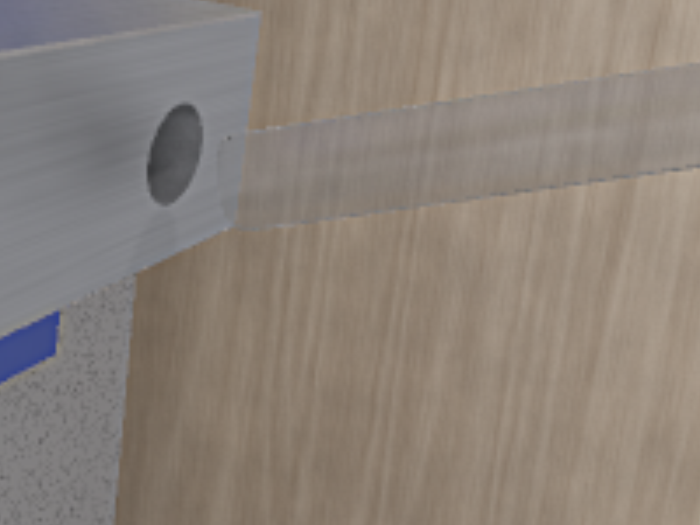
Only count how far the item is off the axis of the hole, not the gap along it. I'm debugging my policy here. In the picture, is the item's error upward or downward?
Downward
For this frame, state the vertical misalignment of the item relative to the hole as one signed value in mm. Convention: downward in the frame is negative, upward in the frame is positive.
-1.5 mm
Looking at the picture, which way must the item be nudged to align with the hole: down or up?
Up
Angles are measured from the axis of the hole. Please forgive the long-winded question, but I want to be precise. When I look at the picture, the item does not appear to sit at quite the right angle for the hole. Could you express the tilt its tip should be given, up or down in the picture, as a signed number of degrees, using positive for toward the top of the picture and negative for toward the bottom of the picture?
+22°
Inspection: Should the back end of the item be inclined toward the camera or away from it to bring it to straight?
The back end should be inclined 7° toward the camera.
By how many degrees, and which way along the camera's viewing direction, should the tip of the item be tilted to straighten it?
7° away from the camera
